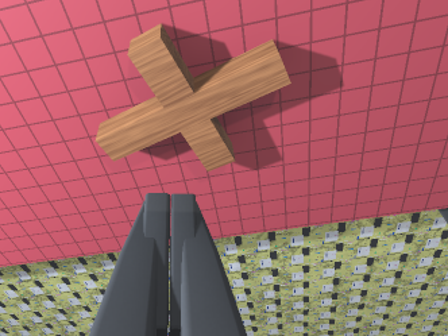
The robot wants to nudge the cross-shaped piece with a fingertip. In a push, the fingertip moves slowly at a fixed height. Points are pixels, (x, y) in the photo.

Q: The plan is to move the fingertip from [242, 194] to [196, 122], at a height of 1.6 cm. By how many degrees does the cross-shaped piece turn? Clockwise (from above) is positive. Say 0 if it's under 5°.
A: 0
